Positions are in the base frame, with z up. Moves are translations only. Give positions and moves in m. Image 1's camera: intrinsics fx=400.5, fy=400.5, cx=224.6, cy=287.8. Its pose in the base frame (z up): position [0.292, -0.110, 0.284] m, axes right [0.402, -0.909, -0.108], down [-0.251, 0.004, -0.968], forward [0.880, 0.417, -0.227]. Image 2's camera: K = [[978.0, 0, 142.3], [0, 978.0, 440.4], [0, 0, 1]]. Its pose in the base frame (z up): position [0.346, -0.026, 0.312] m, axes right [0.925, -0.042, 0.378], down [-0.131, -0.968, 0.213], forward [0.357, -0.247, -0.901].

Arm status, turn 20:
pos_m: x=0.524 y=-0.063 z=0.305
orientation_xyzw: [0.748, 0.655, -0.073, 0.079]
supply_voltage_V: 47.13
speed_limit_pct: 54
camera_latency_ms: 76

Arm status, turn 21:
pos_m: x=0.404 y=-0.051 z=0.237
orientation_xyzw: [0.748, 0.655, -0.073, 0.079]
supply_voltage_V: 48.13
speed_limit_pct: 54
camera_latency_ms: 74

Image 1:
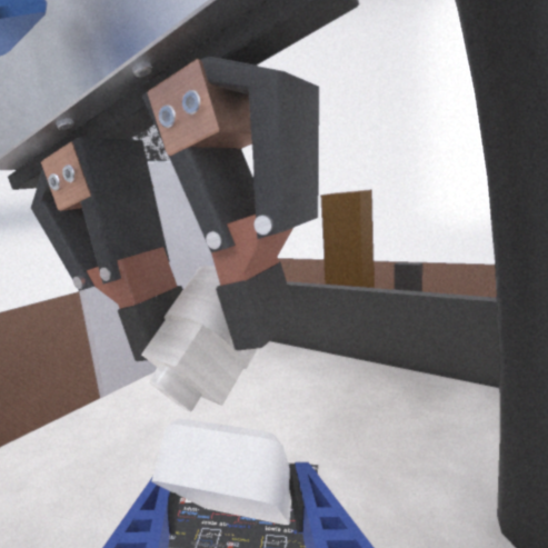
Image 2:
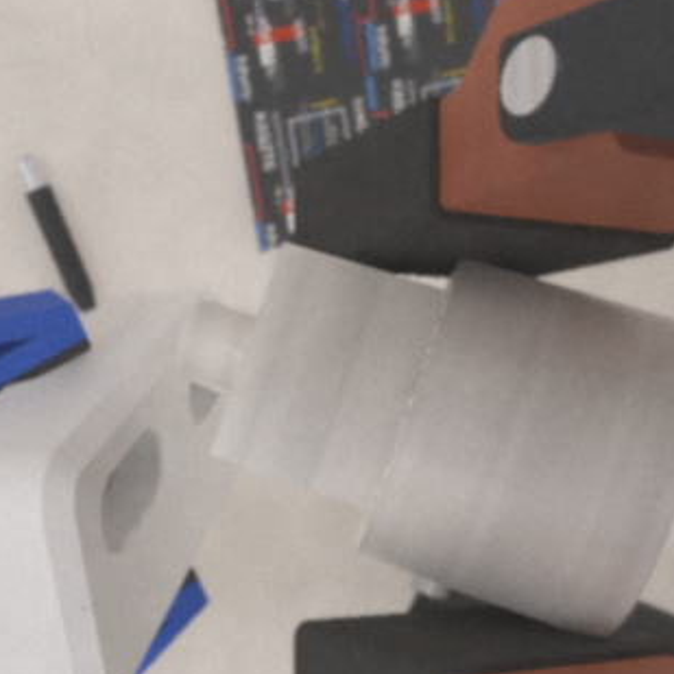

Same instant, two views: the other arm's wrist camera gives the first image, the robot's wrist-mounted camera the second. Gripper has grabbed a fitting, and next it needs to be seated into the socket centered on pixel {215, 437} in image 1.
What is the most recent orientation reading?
[0.748, 0.655, -0.073, 0.079]
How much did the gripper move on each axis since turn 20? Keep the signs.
x=-0.120 y=0.012 z=-0.068
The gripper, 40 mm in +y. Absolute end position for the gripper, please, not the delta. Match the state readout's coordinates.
x=0.404 y=-0.011 z=0.237
